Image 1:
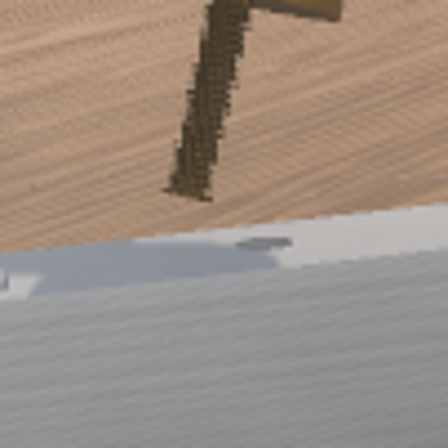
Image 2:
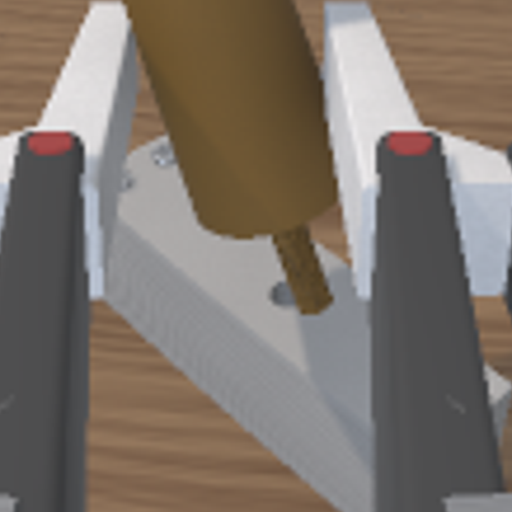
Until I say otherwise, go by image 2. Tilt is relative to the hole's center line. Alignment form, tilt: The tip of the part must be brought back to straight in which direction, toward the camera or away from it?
The tip must be brought back 9° away from the camera.
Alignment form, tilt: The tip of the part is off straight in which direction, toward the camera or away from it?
The tip is off straight by 9° toward the camera.
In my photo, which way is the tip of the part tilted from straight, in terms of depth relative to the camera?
Toward the camera
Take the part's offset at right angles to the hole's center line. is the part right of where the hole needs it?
yes
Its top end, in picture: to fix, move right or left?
right
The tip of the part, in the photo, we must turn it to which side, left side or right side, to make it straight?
left
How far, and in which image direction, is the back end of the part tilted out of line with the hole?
18° to the left
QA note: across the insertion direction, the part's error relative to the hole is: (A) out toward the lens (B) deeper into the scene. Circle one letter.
A
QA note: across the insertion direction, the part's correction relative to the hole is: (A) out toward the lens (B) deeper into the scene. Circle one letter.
B
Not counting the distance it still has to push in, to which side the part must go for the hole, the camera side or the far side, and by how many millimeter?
To the far side, 7.4 mm.
